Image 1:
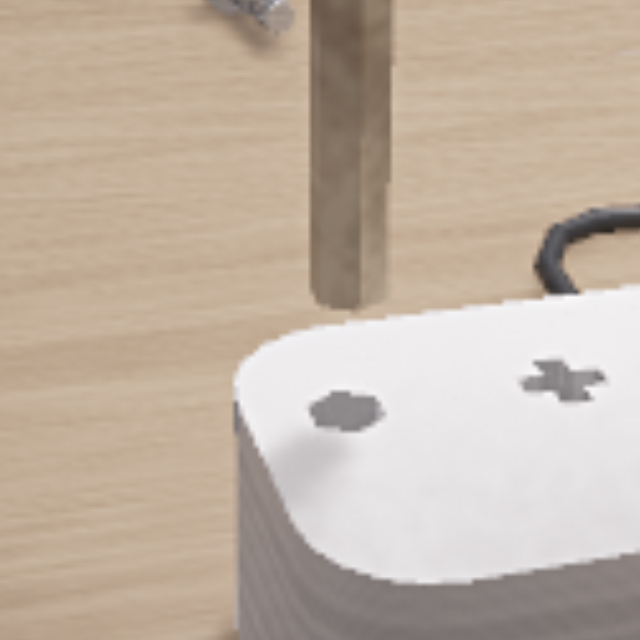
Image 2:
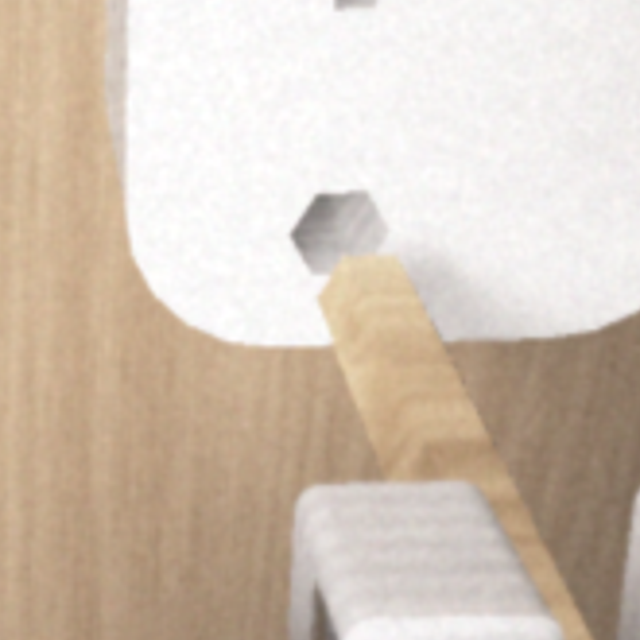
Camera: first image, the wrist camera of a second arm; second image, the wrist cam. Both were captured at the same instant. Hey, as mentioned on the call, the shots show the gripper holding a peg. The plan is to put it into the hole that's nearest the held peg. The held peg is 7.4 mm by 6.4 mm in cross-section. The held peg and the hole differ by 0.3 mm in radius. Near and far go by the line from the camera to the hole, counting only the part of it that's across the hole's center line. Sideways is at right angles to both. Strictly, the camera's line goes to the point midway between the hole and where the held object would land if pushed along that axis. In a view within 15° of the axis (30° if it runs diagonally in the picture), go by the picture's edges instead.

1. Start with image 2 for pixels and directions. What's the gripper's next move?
It's lined up and straight, so push it straight in.
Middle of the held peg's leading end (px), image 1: (348, 293)
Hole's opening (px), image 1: (346, 411)
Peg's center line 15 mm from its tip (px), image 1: (350, 144)
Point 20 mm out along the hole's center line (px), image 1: (349, 220)
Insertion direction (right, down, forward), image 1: [-0.04, 0.90, 0.44]
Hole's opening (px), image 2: (339, 233)
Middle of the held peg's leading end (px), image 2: (366, 296)
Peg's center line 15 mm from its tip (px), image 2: (407, 385)
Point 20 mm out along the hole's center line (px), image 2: (386, 337)
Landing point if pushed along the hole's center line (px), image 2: (338, 233)
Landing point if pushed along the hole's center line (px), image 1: (346, 411)
